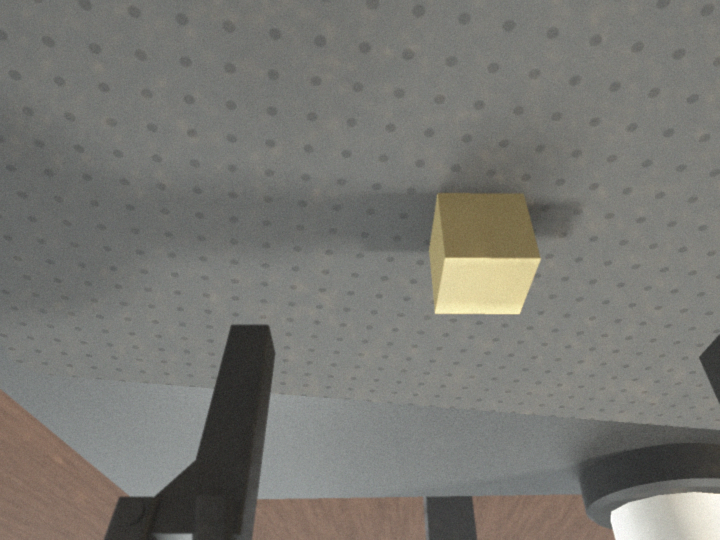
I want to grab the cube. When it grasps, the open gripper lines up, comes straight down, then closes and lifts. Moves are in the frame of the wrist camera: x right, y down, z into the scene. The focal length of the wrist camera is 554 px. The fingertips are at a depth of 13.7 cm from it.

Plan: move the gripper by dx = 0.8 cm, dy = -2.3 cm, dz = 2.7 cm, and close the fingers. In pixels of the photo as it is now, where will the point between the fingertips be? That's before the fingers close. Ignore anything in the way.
[495, 251]

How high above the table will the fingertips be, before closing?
0.8 cm

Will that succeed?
Yes
